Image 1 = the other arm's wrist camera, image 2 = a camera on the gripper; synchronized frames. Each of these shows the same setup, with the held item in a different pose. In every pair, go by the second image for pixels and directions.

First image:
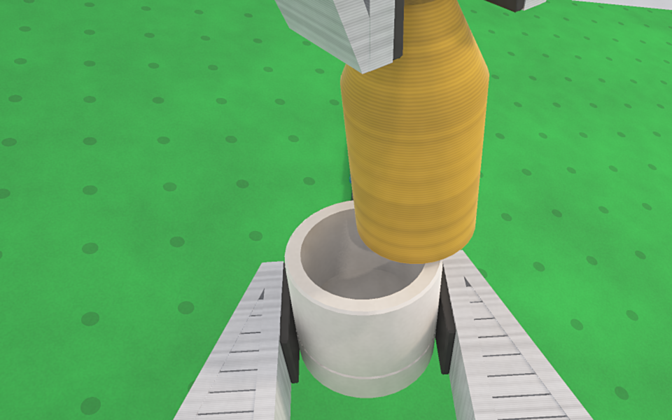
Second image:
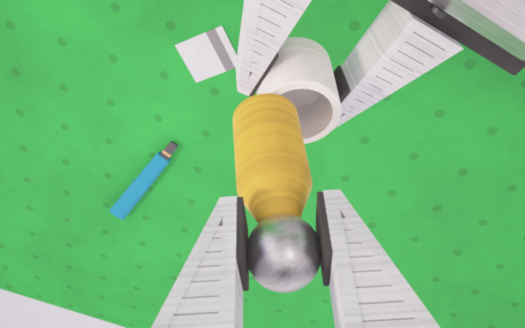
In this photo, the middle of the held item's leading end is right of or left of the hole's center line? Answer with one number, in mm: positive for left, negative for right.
10.4
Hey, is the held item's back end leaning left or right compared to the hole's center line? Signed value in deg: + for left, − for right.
-3
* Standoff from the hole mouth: 0.7 mm

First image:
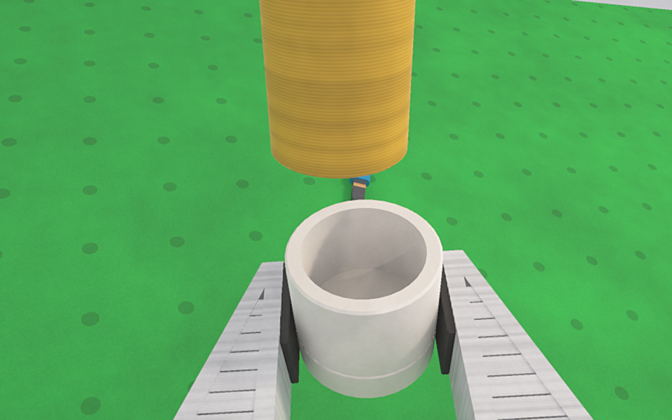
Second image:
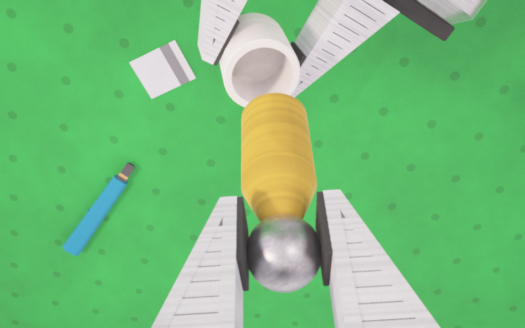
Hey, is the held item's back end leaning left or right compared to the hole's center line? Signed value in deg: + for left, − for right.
10
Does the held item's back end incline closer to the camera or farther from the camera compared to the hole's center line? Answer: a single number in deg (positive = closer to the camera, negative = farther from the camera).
-6
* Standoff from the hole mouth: 17.3 mm
